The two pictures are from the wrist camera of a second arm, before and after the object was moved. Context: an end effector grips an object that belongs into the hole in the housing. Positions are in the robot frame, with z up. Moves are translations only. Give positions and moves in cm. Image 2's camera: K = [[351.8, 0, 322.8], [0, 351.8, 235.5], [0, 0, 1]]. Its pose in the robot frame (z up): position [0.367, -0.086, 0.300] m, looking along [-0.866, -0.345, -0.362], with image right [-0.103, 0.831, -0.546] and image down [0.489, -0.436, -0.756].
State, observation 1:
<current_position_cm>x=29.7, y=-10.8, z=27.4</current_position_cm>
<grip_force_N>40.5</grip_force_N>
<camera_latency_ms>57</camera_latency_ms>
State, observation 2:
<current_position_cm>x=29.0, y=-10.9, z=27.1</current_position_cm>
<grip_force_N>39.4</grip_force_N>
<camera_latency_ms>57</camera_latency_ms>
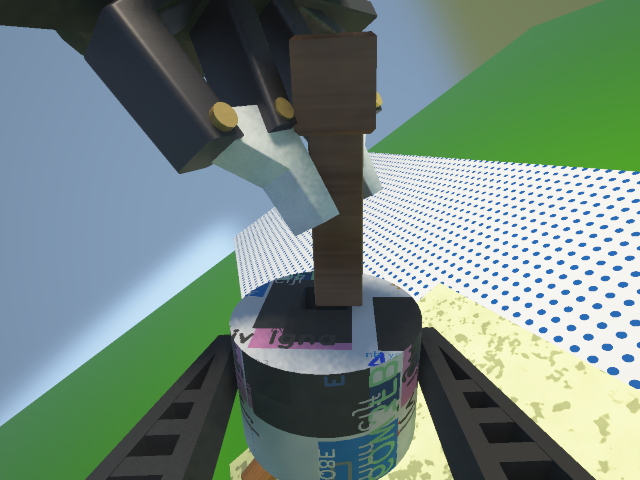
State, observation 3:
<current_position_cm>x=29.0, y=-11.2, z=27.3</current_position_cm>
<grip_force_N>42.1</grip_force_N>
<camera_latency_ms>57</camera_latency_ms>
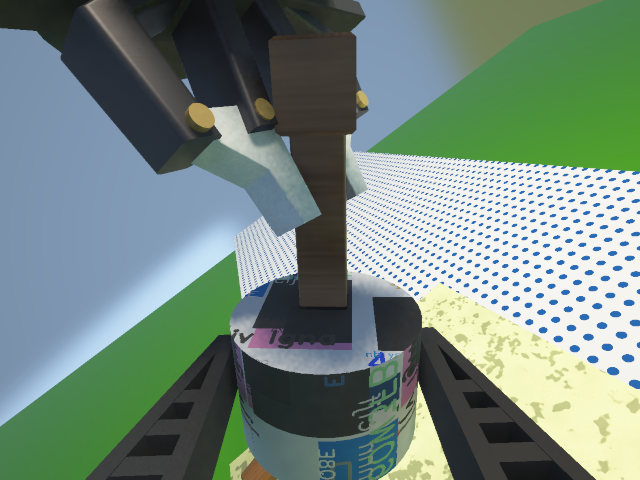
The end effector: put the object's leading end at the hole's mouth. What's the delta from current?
x=0.0, y=-0.1, z=-0.1
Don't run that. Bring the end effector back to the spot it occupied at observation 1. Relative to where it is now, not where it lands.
x=0.7, y=0.4, z=0.1
